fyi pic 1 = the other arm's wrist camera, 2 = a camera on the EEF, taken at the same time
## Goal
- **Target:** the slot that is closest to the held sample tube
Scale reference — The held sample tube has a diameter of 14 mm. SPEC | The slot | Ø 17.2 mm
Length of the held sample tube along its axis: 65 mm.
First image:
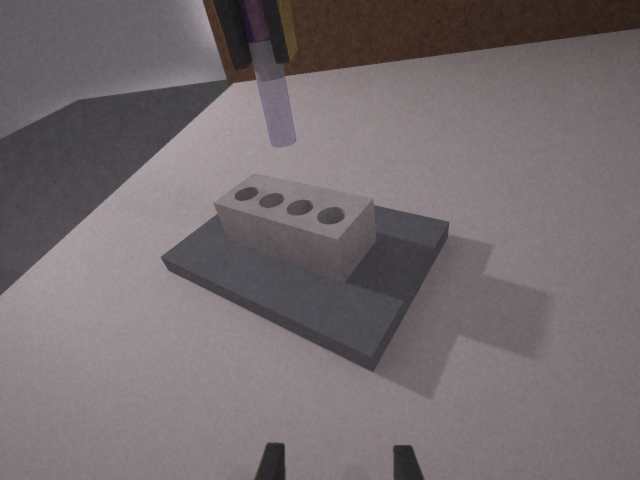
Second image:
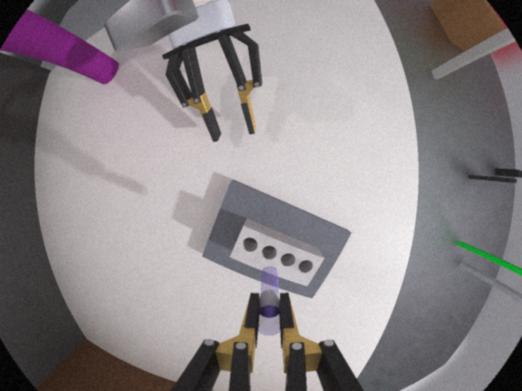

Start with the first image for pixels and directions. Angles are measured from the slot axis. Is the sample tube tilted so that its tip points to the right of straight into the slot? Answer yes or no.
no
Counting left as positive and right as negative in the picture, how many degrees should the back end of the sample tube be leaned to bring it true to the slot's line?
2°
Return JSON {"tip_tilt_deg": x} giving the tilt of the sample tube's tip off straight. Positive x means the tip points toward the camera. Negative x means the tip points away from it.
{"tip_tilt_deg": 6}
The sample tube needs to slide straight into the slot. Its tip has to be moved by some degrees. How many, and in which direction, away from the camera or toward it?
6 degrees, away from the camera.
